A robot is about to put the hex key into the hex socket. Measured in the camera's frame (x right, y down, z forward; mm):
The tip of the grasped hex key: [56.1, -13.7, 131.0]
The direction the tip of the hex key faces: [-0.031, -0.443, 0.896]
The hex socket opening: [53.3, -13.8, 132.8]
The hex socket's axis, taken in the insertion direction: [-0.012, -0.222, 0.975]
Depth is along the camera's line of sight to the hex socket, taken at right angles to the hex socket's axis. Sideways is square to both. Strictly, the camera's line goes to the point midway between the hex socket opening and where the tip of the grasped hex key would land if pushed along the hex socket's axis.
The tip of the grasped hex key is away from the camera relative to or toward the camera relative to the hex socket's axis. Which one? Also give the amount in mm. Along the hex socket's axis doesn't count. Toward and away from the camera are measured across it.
3 mm away
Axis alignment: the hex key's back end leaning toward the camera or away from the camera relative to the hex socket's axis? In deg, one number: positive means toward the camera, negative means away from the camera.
-5
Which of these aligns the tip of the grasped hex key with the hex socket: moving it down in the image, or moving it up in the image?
Down
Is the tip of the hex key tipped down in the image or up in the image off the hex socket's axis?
Up
